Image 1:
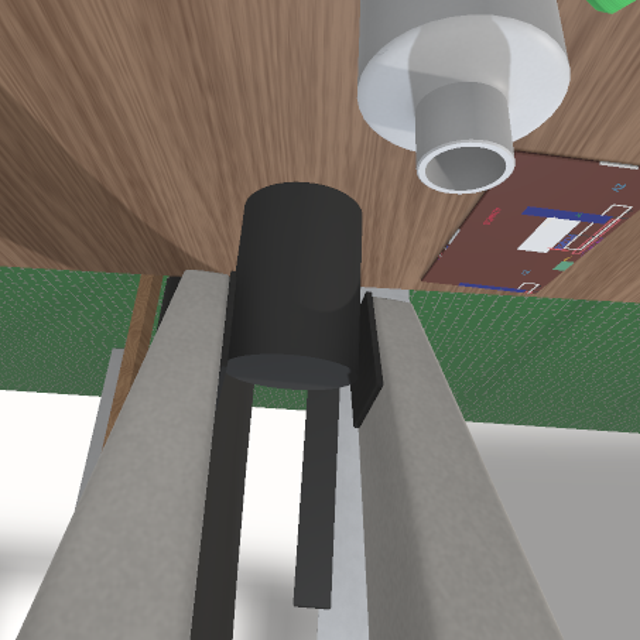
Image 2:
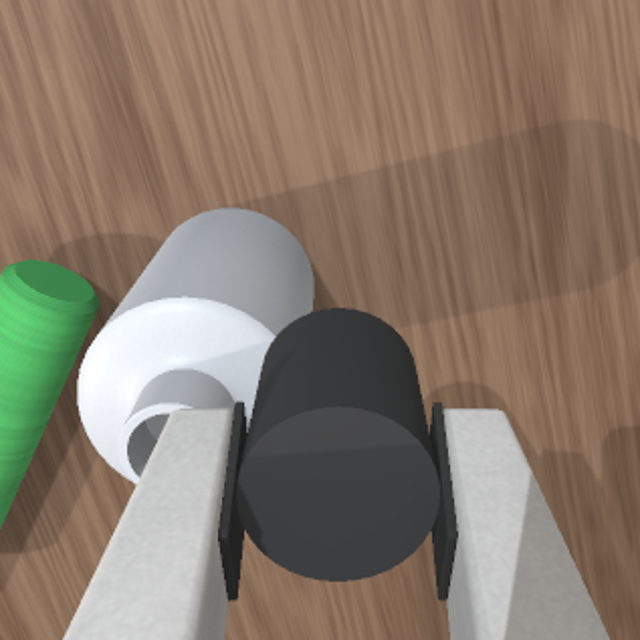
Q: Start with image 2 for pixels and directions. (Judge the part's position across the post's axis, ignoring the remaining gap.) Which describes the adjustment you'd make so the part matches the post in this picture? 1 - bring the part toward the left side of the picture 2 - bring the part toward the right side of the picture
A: 1
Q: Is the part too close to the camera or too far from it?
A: Too close
